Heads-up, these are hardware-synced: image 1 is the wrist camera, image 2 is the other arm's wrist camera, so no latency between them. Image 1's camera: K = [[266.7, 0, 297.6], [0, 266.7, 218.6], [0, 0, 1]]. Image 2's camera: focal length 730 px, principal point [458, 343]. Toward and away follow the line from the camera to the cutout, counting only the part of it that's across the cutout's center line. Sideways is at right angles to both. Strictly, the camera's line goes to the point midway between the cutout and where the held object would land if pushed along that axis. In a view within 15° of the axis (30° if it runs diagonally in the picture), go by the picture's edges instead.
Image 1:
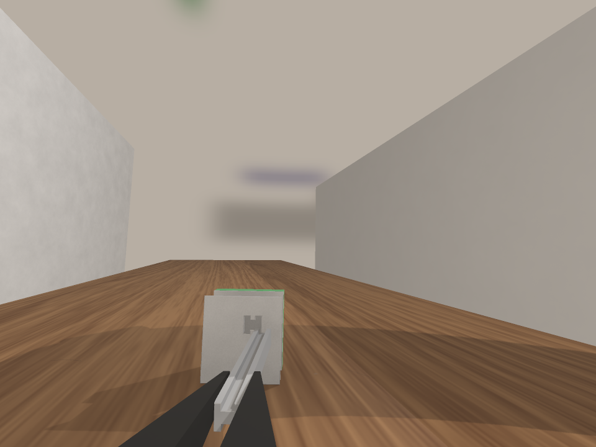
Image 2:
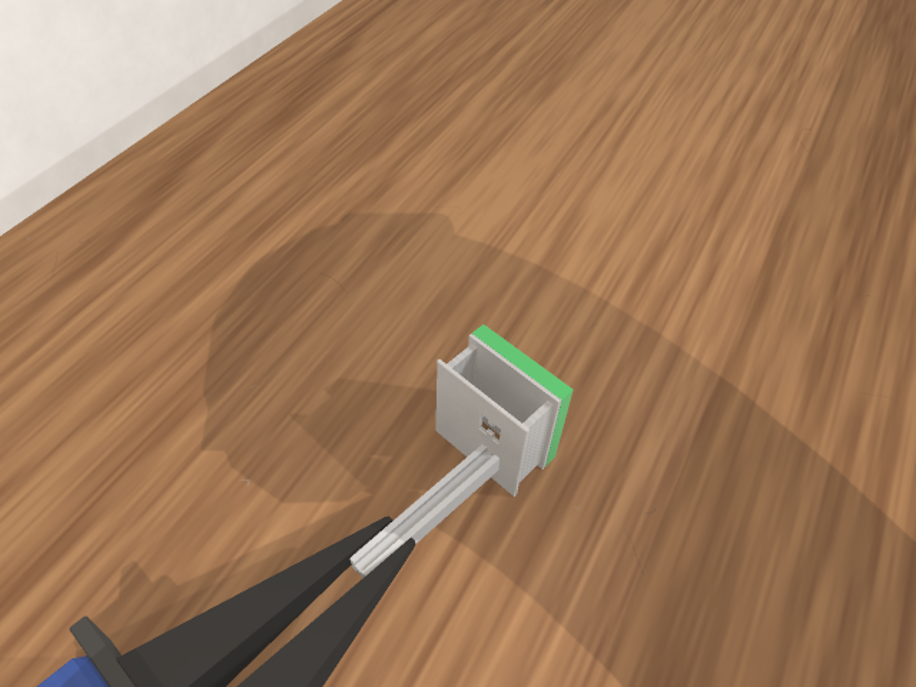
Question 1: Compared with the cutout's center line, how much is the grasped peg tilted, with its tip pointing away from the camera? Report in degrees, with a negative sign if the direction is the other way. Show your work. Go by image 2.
Tip at [491, 456]
50 mm back along its center line: [395, 540]
If it were straight, that would be at [399, 541]
The difference has a component of 2.7 px farther from the camera
At about 0.76 px/mm, that's 2.7 / 0.76 = 3.6 mm
Its rear end leans asin(3.6 / 50) = 4° that way, so its tip points closer to the camera
Final answer: -4
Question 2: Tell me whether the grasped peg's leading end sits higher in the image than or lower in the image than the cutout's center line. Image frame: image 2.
Lower
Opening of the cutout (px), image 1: [252, 325]
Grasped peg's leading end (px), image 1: [263, 336]
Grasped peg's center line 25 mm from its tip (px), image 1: [254, 356]
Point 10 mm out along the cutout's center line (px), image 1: [249, 330]
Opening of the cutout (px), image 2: [489, 429]
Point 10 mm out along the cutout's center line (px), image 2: [472, 444]
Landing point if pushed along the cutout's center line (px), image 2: [502, 446]
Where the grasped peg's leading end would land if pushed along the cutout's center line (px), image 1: [264, 332]
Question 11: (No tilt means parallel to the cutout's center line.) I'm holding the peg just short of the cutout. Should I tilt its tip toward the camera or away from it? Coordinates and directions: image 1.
Away from the camera.
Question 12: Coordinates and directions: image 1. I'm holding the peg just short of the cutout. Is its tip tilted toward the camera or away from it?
Toward the camera.
